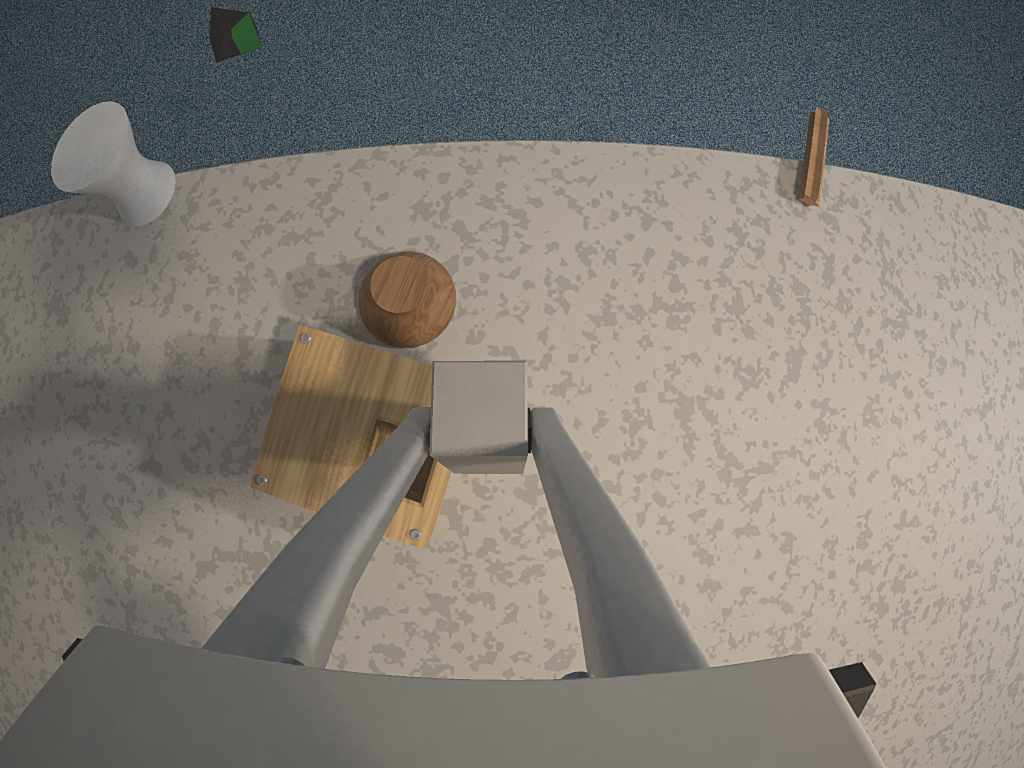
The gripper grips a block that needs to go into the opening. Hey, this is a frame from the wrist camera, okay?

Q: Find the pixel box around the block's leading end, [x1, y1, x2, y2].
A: [456, 408, 521, 472]

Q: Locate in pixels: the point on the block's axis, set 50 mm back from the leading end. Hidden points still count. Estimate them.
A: (482, 418)

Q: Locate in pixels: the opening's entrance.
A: (397, 461)

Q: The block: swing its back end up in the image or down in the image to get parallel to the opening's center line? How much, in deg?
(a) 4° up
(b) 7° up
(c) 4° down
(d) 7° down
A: d

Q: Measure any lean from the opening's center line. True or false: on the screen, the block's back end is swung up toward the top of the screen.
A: True

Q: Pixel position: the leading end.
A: (488, 440)

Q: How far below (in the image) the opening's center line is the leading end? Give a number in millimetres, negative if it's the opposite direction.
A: -9.8

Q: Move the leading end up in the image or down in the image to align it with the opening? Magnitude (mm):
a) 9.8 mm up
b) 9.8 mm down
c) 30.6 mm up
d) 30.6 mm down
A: b

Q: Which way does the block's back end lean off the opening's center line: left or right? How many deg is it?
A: Left, 3°

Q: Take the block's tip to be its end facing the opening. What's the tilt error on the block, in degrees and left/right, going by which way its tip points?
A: 3° right

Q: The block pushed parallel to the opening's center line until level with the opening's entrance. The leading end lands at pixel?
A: (488, 440)

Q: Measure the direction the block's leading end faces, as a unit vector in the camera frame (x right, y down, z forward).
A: [0.00, 0.24, 0.97]

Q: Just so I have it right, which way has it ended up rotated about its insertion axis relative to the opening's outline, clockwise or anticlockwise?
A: Anticlockwise

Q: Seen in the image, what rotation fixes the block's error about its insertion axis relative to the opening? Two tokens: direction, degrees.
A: clockwise 17
